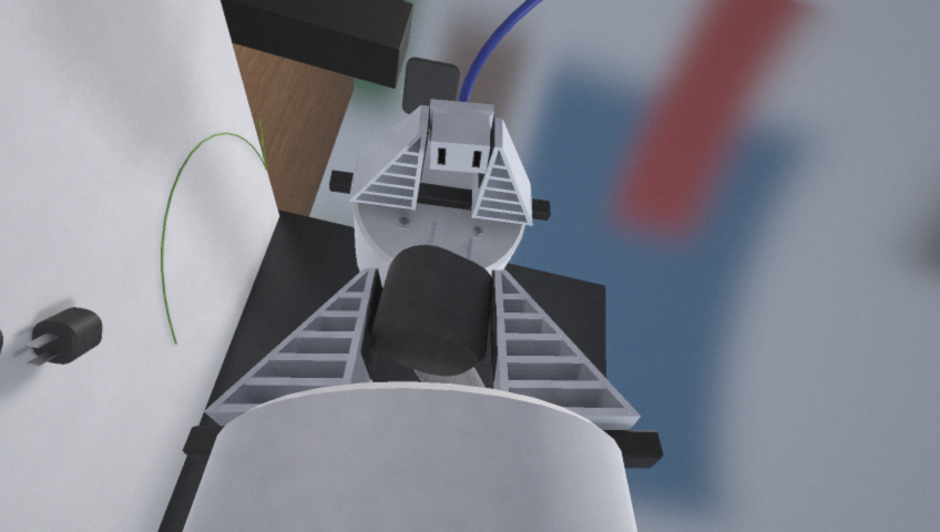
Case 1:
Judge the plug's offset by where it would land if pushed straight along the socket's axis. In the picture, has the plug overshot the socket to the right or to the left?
It has overshot to the left.

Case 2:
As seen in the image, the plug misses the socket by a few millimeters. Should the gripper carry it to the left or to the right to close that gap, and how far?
To the right, 2.4 mm

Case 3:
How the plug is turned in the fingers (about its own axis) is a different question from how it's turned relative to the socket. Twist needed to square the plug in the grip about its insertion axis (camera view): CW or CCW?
CCW

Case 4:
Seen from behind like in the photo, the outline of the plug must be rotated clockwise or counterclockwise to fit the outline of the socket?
counterclockwise

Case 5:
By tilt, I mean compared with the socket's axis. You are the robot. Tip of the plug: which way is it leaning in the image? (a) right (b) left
a
